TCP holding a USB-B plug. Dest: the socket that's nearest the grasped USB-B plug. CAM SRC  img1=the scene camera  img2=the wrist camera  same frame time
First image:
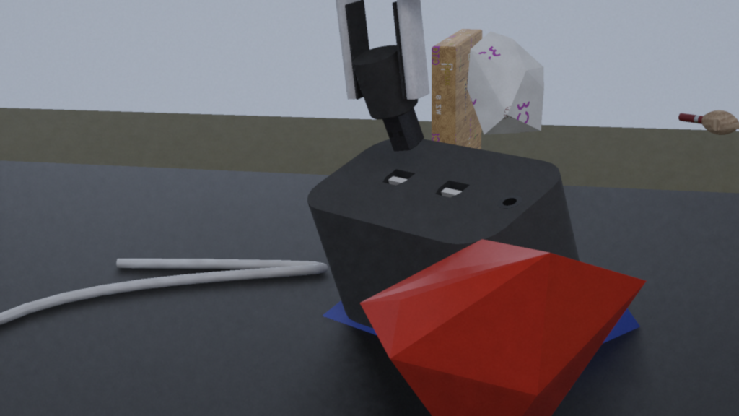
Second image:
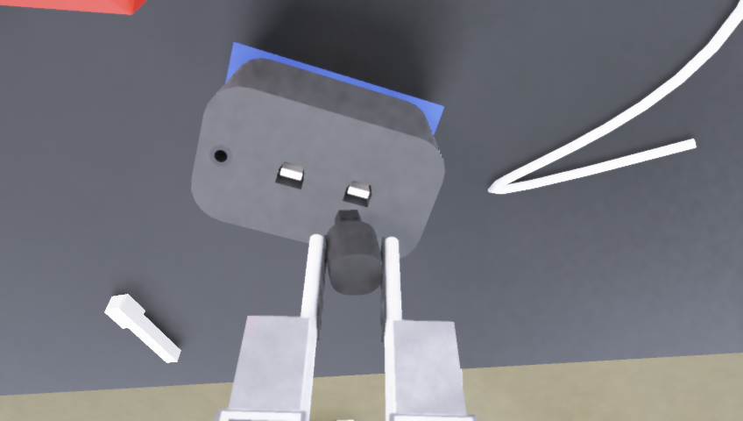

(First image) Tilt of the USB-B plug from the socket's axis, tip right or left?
right
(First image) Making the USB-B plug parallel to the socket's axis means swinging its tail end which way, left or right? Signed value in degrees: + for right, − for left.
+3
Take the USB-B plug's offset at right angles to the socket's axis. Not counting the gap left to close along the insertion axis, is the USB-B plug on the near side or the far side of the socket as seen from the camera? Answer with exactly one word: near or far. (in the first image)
far
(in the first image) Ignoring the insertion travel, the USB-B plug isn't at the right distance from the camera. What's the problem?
It's too far from the camera.
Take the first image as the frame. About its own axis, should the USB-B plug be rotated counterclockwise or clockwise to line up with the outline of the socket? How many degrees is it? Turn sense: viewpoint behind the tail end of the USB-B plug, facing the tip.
clockwise, 15°
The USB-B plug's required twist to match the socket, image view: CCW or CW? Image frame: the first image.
CW
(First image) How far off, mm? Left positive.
-6 mm
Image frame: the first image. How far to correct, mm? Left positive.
6 mm
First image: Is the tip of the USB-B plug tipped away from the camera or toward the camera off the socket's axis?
toward
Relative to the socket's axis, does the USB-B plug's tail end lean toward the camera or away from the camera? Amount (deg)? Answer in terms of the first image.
away, 4°
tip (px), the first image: (407, 145)
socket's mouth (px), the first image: (397, 177)
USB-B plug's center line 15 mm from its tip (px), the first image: (391, 100)
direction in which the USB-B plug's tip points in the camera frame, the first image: [0.32, 0.85, 0.40]
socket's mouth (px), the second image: (358, 193)
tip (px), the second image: (347, 220)
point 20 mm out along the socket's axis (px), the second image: (359, 223)
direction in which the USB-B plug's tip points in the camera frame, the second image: [-0.11, -0.46, 0.88]
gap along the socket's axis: 8 mm
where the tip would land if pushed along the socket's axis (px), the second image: (348, 208)
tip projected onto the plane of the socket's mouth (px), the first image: (414, 168)
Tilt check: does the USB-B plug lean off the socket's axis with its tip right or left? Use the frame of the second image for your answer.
left
